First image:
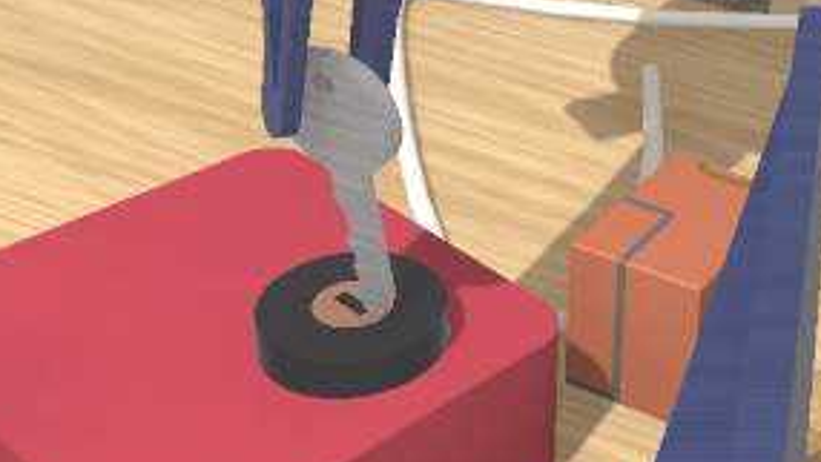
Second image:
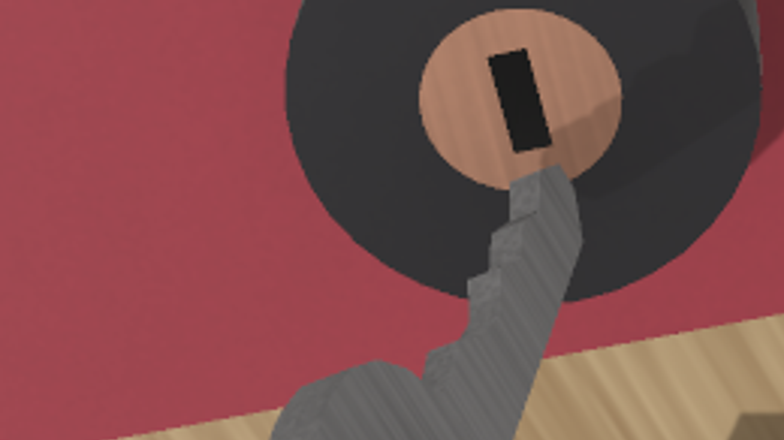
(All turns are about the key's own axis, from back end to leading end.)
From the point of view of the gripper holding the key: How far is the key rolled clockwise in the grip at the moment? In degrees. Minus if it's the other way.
-33
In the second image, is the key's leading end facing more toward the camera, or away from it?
away
